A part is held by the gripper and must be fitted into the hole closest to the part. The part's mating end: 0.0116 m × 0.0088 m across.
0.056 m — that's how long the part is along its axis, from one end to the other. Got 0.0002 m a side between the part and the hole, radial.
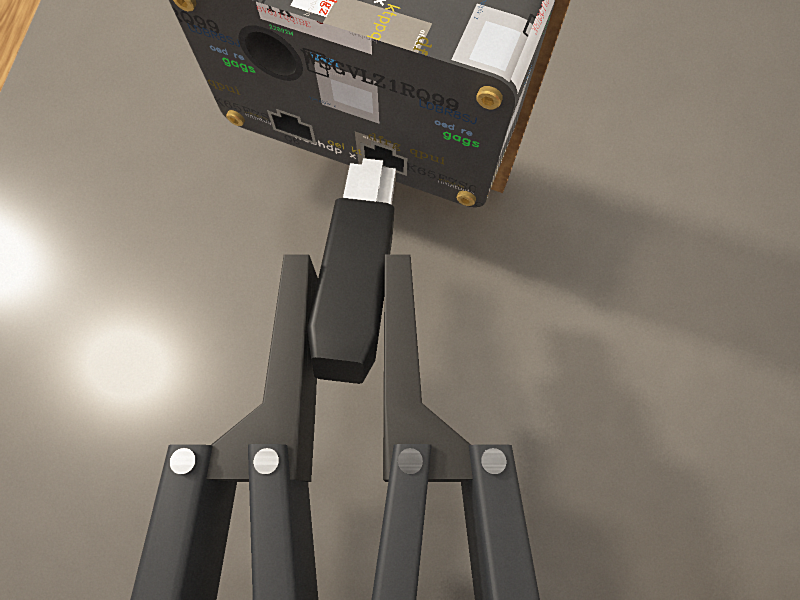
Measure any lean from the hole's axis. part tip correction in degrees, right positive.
11

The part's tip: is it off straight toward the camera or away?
Away, by 17°.

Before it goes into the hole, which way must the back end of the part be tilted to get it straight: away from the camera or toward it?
The back end must be tilted 17° away from the camera.

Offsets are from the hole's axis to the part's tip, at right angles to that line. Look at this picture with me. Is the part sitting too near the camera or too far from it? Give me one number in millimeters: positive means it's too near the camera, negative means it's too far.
+9.9 mm

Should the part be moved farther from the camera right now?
Yes

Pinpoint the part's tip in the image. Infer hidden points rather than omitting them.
(372,174)

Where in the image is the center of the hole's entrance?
(384,159)

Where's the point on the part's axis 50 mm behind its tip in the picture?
(342,345)

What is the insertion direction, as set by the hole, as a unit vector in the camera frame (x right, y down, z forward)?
[0.37, -0.88, 0.30]

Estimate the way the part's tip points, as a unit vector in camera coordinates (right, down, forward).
[0.10, -0.84, 0.53]

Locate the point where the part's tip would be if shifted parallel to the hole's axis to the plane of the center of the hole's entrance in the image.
(388,140)

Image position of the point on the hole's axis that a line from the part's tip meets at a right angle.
(368,191)

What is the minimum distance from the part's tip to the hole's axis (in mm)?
10.0 mm
